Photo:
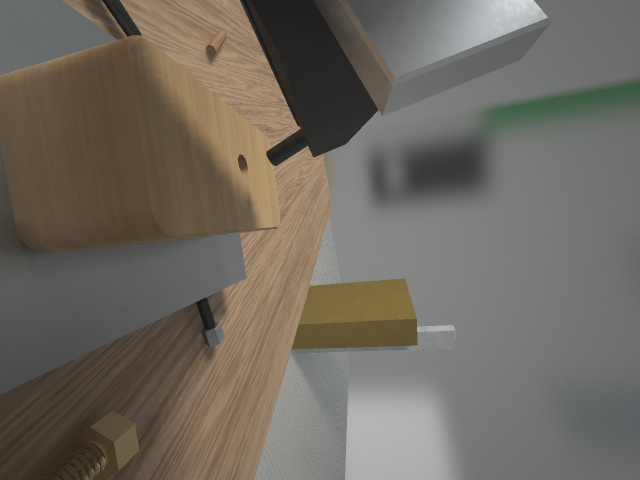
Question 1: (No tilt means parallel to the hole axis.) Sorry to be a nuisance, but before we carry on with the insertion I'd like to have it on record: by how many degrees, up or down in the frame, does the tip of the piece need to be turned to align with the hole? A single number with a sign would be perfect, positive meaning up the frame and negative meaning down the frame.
+21°
